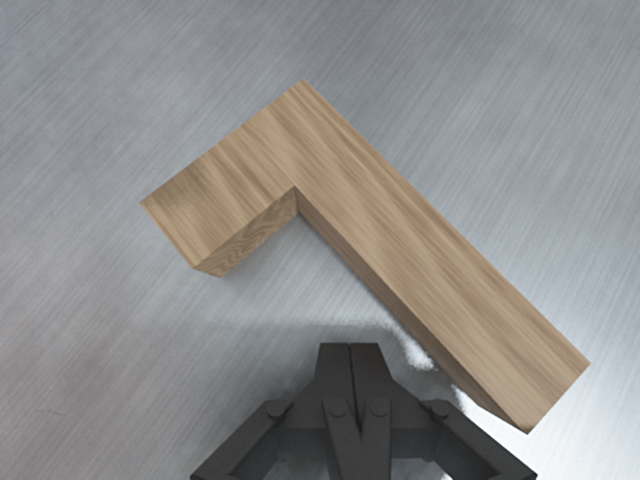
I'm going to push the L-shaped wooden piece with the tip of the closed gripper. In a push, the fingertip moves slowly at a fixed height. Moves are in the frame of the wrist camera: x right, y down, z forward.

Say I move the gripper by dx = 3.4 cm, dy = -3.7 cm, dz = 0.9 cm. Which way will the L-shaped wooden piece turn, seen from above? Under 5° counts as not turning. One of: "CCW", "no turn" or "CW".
CCW
